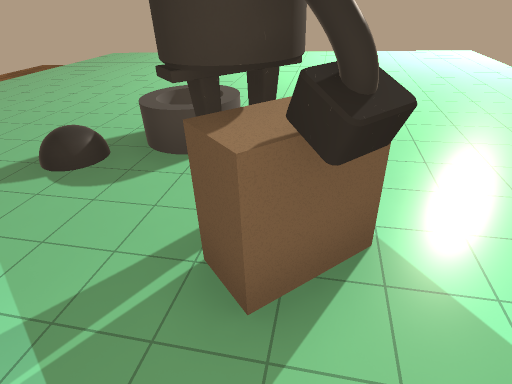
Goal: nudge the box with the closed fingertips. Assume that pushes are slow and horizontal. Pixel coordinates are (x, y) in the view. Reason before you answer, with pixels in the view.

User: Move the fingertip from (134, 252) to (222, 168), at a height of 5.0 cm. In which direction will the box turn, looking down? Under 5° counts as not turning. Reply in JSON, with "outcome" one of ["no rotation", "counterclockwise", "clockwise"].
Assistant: Center of mass: (290, 191)
Looking along the push, its line passes 4.5 cm left of the center of mass.
Pushing on the left turns it clockwise.
Answer: {"outcome": "clockwise"}
